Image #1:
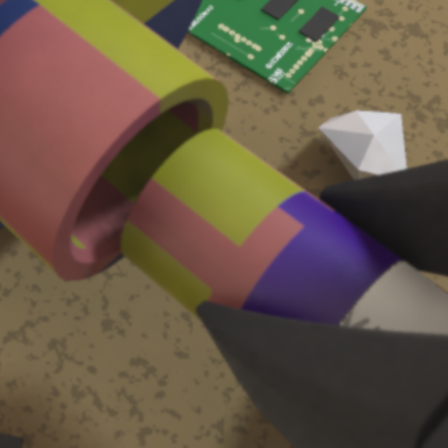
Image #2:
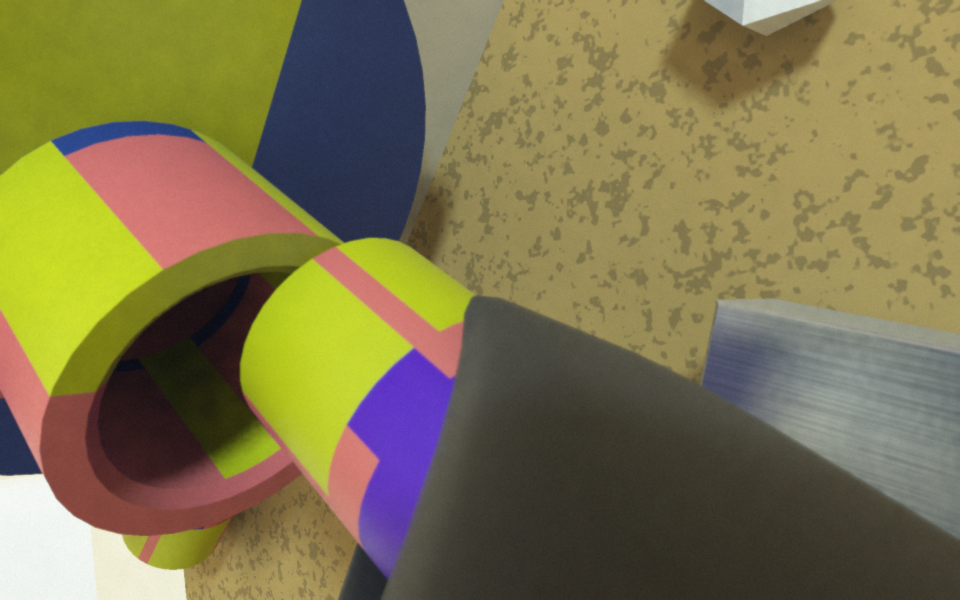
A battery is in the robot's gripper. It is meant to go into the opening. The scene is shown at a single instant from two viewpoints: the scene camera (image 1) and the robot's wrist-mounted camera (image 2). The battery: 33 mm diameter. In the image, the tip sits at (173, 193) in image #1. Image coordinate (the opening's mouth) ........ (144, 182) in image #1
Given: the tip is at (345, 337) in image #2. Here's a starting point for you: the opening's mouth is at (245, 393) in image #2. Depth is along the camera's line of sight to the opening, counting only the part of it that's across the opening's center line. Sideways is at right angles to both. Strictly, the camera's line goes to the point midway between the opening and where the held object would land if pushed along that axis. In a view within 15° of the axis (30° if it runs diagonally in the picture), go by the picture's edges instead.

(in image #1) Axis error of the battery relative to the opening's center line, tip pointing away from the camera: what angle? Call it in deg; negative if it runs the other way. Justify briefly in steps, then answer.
If it were straight, the battery would be seen about 71° from end-on
It's seen about 70° from end-on
Its back end leans 71 - 70 = 1° nearer to the camera, so its tip points further from the camera
So: 1
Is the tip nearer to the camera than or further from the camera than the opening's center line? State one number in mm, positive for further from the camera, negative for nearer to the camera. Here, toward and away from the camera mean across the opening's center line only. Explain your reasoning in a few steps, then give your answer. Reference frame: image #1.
Image #1: tip at (173, 193), opening at (144, 182)
Image #2: tip at (345, 337), opening at (245, 393)
Let g be the gap along the axis, d the offset away from image #1's camera, and s the offset downward in image #1
s ≈ -2.0 mm
In image #1 it looks 6.2 mm out along the axis: 0.94 g + 0.35 d = 6.2
In image #2 it looks 15.7 mm across the axis (right is positive): 0.95 d - 0.31 s = 15.7
Solving: g = 0.7 mm, d = 15.9 mm
So: 15.9
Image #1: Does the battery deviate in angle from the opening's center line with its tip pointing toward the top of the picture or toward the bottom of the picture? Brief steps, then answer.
Tip at (173, 193)
30 mm back along its center line: (291, 285)
If it were straight, that would be at (288, 290)
The difference has a component of 5.1 px toward the top of the picture
At about 5.18 px/mm, that's 5.1 / 5.18 = 1.0 mm
Its back end leans asin(1.0 / 30) = 2° that way, so its tip points toward the bottom of the picture
So: down
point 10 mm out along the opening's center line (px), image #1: (182, 214)
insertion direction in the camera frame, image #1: [-0.68, -0.55, 0.50]
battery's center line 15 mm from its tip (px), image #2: (406, 395)
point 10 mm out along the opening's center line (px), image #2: (283, 438)
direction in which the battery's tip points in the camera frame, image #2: [-0.66, -0.50, 0.57]
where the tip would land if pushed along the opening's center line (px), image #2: (342, 335)
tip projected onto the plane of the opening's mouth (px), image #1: (171, 191)
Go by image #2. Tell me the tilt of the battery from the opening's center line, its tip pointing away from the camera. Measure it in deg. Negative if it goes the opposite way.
2
